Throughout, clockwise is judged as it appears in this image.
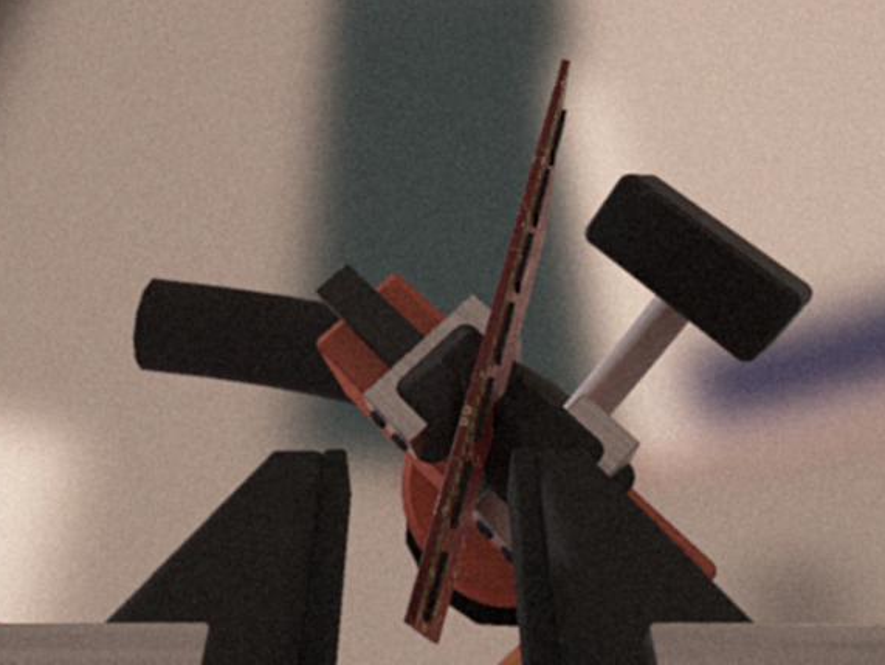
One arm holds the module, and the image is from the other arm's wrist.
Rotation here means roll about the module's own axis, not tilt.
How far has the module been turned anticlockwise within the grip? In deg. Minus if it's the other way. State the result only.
30
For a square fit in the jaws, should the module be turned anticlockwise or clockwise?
Clockwise
